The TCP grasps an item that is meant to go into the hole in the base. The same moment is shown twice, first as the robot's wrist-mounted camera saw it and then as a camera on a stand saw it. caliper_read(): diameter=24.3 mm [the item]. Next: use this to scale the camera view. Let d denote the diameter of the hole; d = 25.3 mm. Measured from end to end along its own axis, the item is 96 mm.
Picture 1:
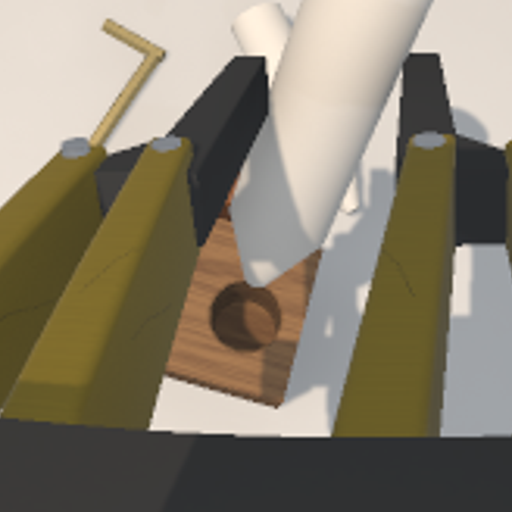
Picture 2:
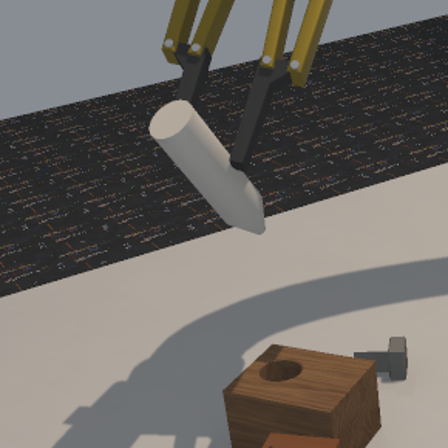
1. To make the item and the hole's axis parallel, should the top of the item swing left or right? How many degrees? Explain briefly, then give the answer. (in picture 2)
Bottom at [260, 230]
50 mm back along its center line: [216, 176]
If it were straight, that would be at [248, 143]
The difference has a component of 35.7 px left
At about 1.9 px/mm, that's 35.7 / 1.9 = 18.8 mm
Its top leans asin(18.8 / 50) = 22° that way, so its bottom points right
Answer: Right, 22°
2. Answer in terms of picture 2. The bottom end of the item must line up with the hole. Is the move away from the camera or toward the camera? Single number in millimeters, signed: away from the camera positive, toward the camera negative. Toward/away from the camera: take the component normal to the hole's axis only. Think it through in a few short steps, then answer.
Bottom at [260, 230], hole at [280, 369]
Gap along the axis ≈ 86.9 mm
Pushed straight in, it lands at [279, 366]
Its miss has a component of 3.2 px away from the camera
Scale that way ≈ 0.84 px/mm
Offset = 3.2 / 0.84 = 3.8 mm
Answer: -3.8
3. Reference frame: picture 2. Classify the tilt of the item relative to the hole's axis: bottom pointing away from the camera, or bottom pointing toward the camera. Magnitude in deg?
Away, 27°
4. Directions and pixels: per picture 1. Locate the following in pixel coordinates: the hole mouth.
[245, 316]
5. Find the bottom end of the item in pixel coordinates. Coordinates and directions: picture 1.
[256, 278]
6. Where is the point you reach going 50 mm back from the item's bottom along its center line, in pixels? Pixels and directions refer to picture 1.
[315, 126]
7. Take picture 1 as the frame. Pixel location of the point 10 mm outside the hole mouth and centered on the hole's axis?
[246, 311]
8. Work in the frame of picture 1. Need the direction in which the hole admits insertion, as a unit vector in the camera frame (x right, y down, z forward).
[-0.22, 0.36, 0.91]
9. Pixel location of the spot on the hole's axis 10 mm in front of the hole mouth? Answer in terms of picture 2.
[278, 354]
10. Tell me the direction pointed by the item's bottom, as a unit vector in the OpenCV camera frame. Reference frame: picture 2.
[0.47, 0.54, 0.70]
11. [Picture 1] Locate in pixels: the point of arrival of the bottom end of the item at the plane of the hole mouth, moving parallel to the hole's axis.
[250, 326]
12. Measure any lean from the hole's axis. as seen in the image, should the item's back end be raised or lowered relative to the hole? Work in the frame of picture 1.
it should be lowered.
